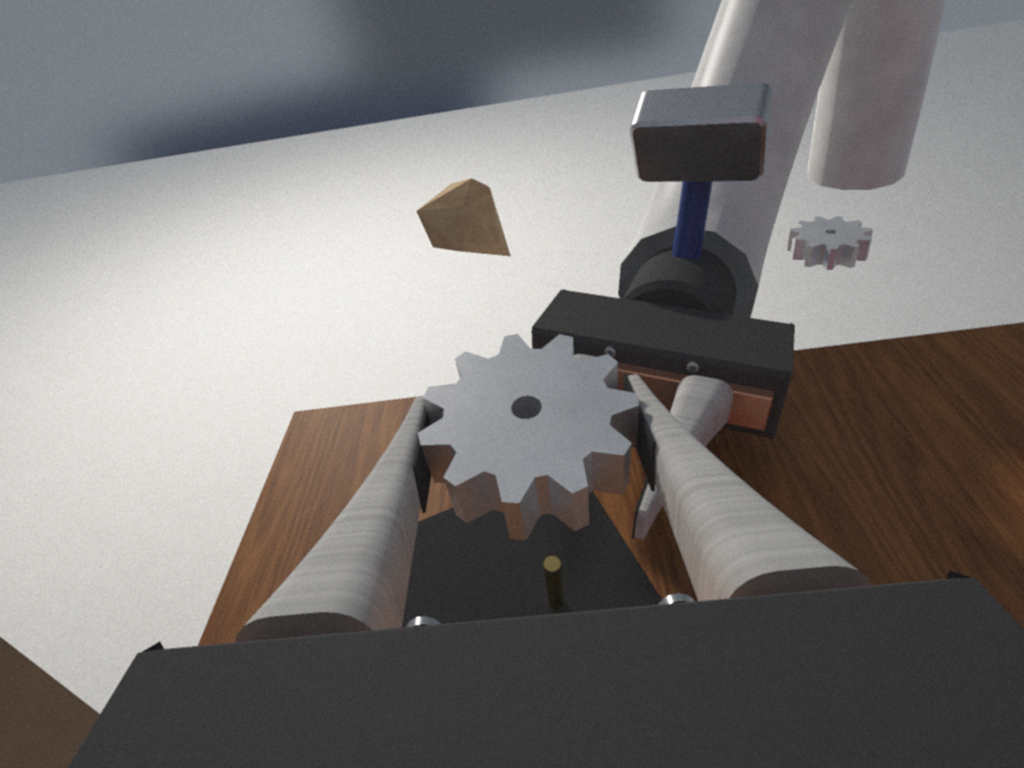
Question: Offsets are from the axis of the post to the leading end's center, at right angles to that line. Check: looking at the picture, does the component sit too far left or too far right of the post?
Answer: Too far left
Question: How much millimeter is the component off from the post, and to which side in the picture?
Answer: 2.2 mm to the left
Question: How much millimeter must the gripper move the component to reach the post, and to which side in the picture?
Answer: 2.2 mm to the right
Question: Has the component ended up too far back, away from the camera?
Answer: Yes
